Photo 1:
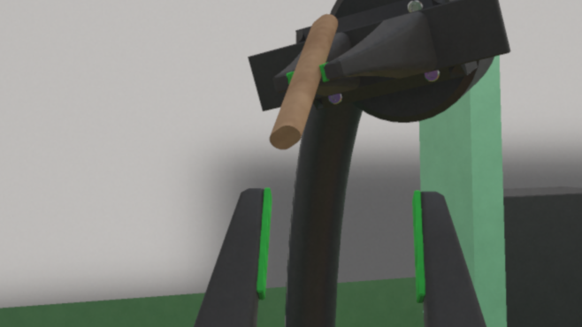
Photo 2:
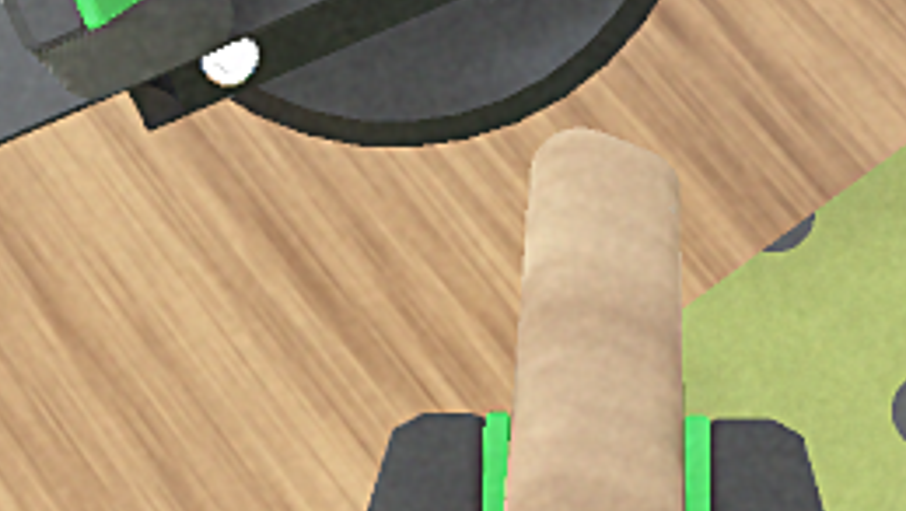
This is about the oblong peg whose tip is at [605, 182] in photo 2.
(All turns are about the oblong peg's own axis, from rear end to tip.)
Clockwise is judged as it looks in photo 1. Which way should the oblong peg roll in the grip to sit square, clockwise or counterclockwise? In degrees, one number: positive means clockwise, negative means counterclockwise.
23
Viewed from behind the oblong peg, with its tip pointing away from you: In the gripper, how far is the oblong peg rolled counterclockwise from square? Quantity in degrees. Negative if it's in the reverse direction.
-23
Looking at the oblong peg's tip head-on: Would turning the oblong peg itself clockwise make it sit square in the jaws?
Yes
